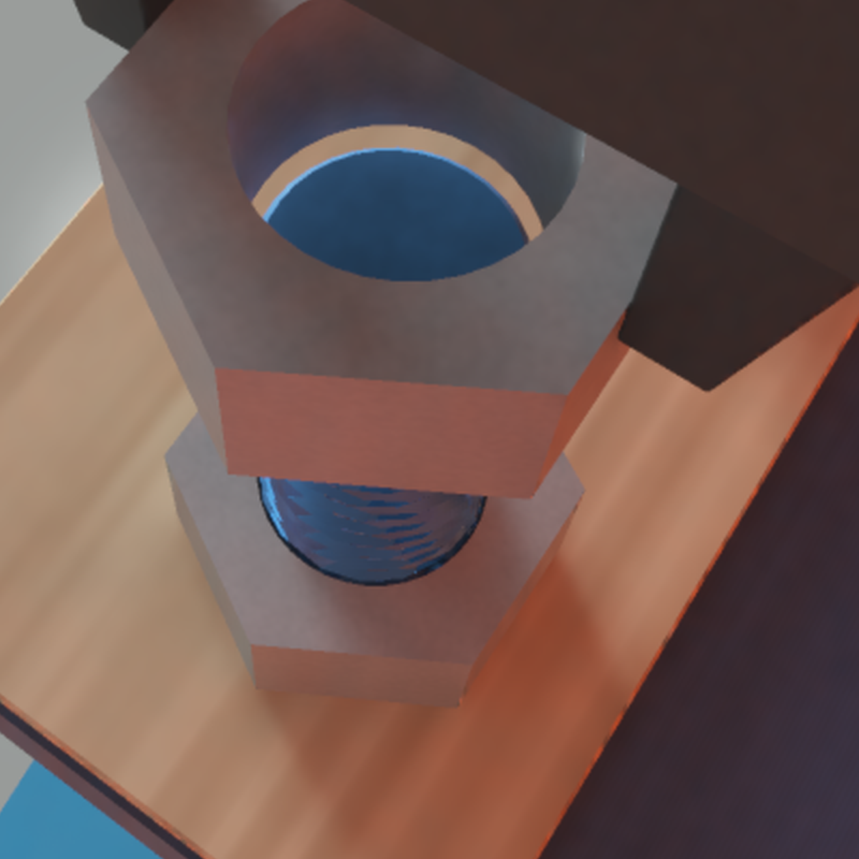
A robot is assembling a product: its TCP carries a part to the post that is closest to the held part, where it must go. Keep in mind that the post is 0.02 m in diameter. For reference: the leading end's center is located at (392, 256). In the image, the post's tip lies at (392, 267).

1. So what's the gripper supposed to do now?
It's lined up and straight, so guide it straight on.
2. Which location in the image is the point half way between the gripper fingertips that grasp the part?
(408, 156)
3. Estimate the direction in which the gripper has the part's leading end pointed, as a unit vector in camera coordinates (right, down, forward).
[0.05, 0.48, 0.88]
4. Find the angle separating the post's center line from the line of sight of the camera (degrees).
27
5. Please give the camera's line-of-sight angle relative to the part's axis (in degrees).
27
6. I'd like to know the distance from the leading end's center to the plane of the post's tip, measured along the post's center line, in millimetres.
1.5
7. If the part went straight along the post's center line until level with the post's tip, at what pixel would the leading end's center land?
(391, 266)
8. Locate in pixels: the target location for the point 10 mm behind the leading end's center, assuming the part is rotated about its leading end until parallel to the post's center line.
(399, 182)
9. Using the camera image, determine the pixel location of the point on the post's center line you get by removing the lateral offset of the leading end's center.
(393, 257)
